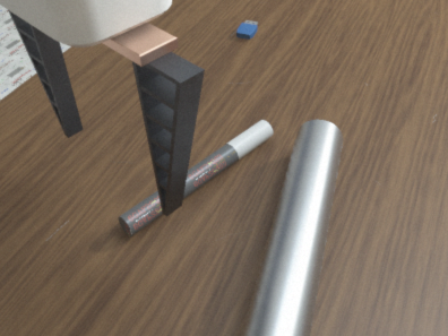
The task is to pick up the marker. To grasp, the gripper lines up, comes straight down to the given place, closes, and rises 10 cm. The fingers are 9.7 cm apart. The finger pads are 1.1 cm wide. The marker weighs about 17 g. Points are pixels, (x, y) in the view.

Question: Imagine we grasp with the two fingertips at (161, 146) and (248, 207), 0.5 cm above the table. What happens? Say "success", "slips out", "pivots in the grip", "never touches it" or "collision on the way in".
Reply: success
